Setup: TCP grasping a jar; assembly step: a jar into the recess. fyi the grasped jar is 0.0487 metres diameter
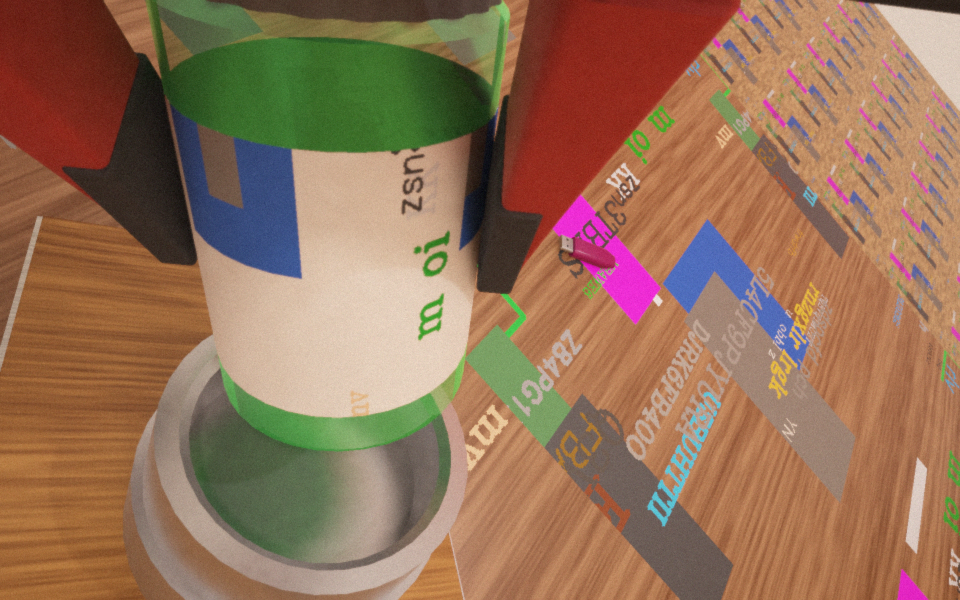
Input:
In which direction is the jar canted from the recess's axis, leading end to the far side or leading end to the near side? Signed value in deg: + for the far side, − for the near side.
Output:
-1
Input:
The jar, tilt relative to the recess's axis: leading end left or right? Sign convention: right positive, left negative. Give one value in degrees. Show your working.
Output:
Leading end at (348, 364)
50 mm back along its center line: (341, 140)
If it were straight, that would be at (447, 184)
The difference has a component of 115.6 px left
At about 6.33 px/mm, that's 115.6 / 6.33 = 18.3 mm
Its tail end leans asin(18.3 / 50) = 21° that way, so its leading end points right
Answer: 21
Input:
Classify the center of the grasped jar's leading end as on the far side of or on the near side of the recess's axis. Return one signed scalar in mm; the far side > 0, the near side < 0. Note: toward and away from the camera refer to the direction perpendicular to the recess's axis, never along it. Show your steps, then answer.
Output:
Leading end at (348, 364), recess at (328, 431)
Gap along the axis ≈ 9.4 mm
Pushed straight in, it lands at (334, 388)
Its miss has a component of 40.4 px to the far side
Scale that way ≈ 3.89 px/mm
Offset = 40.4 / 3.89 = 10.4 mm
Answer: 10.4
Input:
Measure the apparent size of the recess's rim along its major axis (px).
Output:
256
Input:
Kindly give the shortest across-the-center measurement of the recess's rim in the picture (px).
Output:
220
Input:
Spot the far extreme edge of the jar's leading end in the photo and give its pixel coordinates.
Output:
(384, 303)
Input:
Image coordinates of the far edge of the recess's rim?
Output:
(373, 349)
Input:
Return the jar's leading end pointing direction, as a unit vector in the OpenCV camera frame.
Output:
[-0.11, 0.79, 0.61]
